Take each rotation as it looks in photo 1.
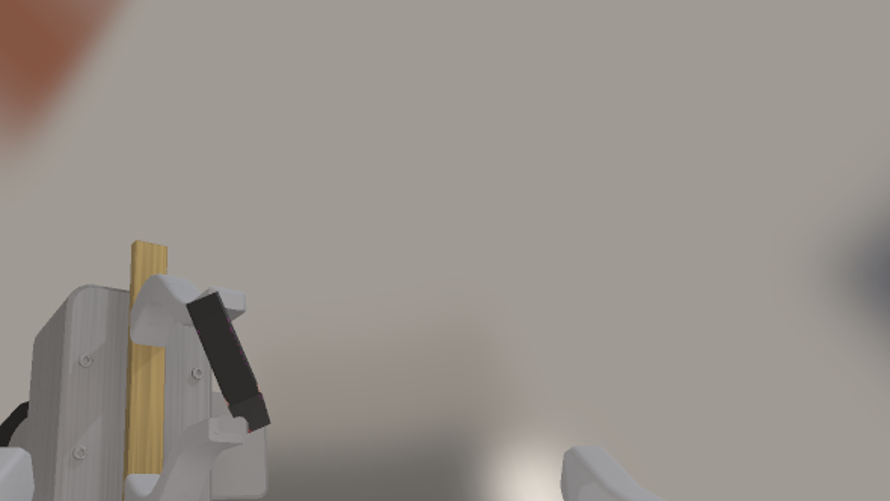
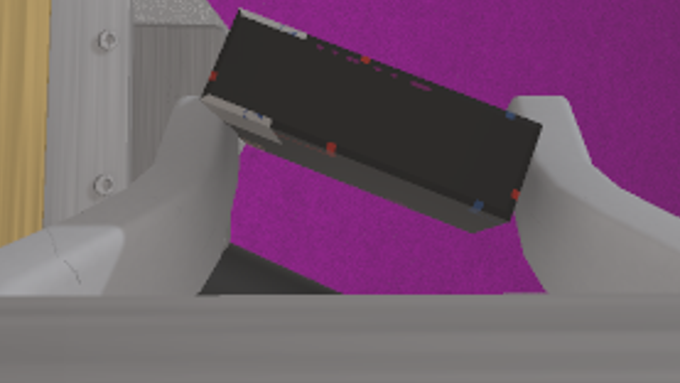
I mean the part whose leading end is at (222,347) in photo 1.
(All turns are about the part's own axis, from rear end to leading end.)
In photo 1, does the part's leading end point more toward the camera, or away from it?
Toward
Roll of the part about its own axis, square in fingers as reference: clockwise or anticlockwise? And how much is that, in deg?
Anticlockwise, 21.3 degrees
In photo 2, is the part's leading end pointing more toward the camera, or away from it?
Away
